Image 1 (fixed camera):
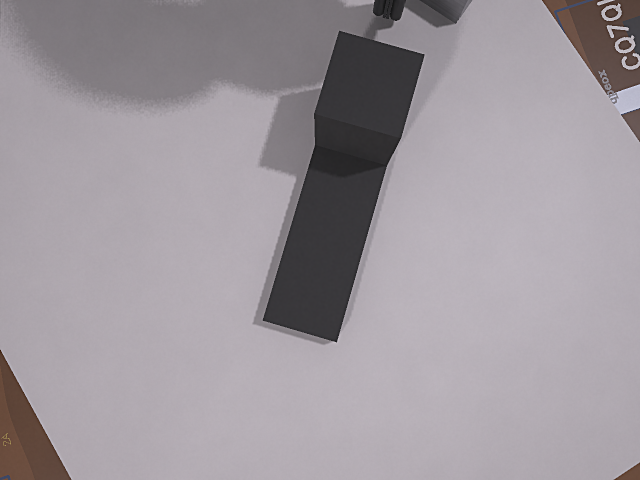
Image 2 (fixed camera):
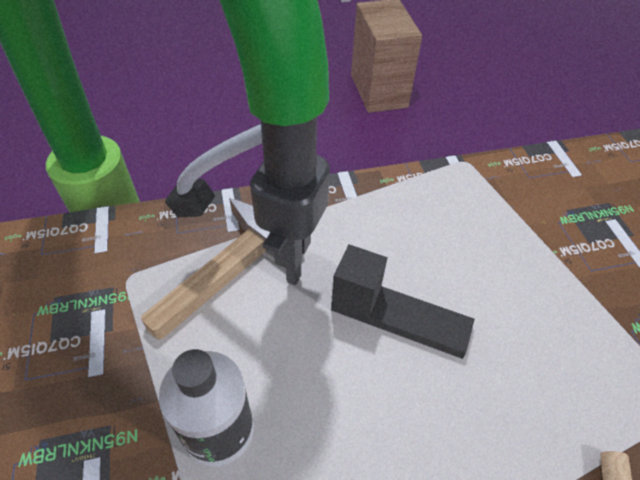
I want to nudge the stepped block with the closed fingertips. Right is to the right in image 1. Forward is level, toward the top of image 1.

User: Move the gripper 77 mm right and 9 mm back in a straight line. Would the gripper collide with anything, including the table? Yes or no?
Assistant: Yes
